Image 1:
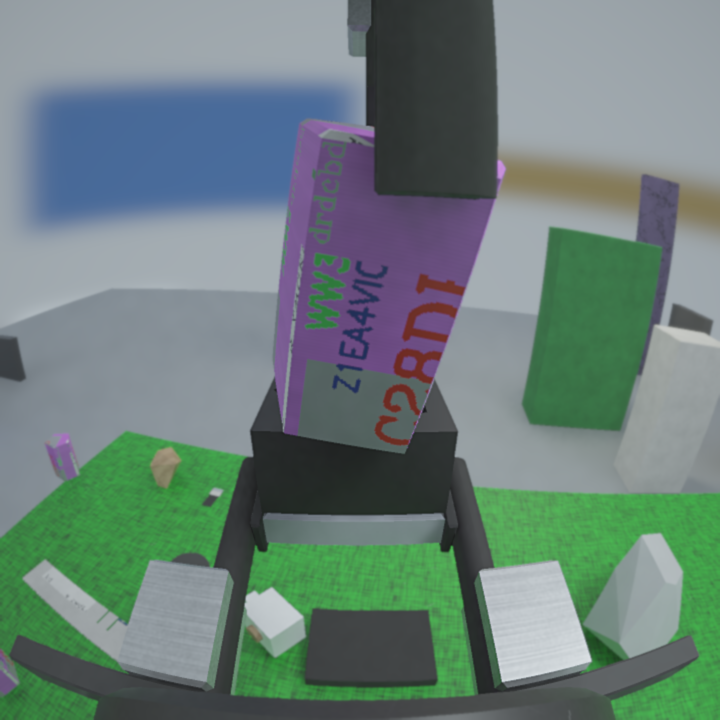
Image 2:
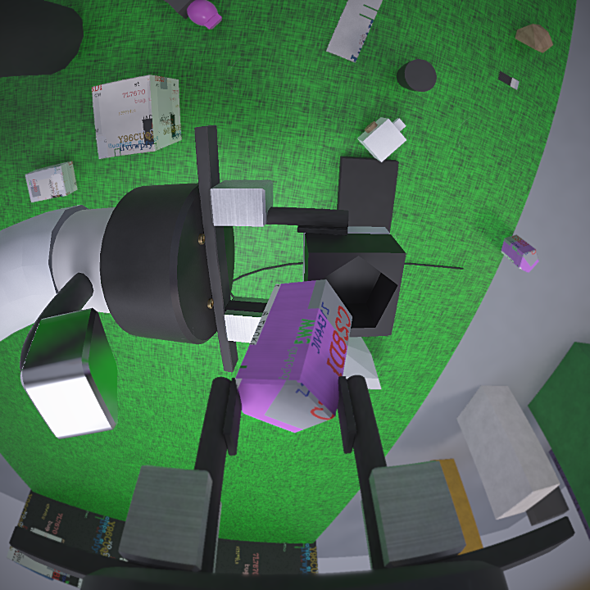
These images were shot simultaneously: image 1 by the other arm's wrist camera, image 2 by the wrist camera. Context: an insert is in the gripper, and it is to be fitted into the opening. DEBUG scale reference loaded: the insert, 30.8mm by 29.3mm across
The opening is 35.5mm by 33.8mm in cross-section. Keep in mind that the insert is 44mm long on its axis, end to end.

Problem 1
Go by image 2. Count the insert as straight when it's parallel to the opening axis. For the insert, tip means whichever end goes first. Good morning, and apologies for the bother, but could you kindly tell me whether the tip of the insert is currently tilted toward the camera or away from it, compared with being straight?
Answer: Toward
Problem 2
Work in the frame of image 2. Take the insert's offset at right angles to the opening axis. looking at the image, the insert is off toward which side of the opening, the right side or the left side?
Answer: the left side
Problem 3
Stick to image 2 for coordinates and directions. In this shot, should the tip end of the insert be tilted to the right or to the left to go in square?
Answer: It should be tilted to the left.
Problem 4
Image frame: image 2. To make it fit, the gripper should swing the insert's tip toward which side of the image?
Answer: Left
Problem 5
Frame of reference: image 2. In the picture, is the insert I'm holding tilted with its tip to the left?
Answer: No
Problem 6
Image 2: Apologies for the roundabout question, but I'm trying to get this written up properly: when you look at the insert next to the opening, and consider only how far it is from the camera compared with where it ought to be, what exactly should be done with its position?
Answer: Move it farther from the camera
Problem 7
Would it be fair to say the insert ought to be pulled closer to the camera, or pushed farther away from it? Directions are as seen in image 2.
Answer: pushed
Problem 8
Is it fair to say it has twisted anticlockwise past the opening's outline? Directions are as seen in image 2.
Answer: No
